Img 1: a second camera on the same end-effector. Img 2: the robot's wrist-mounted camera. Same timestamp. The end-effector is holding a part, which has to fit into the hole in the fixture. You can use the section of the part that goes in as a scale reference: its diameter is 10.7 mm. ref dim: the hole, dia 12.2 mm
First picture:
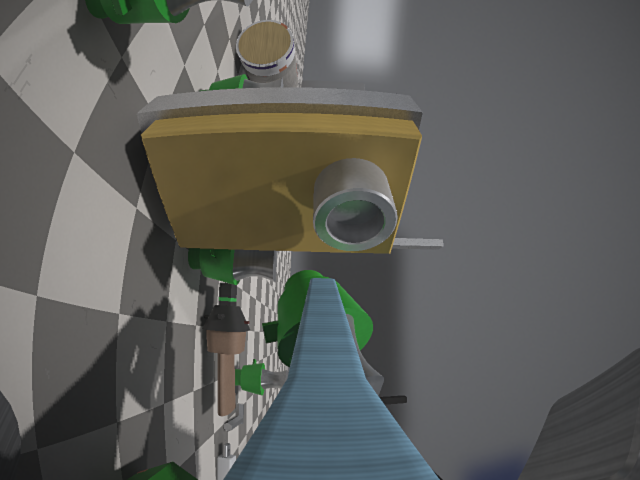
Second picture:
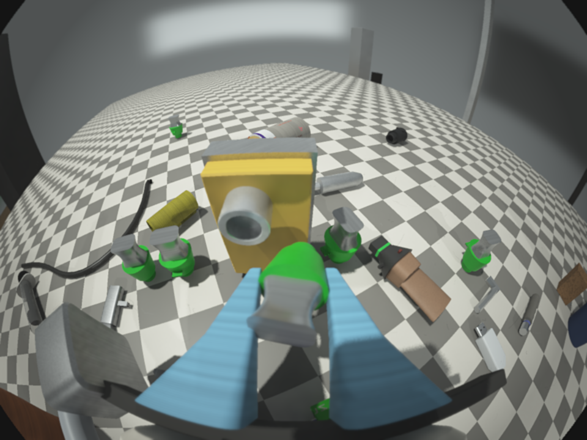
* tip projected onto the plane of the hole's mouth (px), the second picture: [302, 249]
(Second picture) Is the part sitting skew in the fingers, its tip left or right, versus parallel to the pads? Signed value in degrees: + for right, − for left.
+11
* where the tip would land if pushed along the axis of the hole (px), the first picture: [304, 279]
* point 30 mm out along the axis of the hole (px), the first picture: [370, 361]
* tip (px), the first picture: [304, 285]
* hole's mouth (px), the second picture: [243, 229]
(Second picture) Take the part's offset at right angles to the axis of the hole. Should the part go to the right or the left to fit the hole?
It should go to the left.
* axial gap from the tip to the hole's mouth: 1.9 mm
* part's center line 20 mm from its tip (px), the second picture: [291, 295]
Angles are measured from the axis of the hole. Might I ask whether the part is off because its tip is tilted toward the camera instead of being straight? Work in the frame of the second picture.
No
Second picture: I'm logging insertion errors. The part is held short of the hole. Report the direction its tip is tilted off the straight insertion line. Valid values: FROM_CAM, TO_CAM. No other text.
FROM_CAM
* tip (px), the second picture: [302, 253]
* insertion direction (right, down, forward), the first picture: [0.00, -0.72, 0.70]
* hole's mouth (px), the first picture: [355, 223]
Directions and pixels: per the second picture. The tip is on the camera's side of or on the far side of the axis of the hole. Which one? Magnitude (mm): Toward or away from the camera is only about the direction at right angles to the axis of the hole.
8.4 mm to the far side
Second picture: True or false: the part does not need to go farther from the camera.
True
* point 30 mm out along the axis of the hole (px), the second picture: [228, 317]
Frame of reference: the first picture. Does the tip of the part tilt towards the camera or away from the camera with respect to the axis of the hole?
away
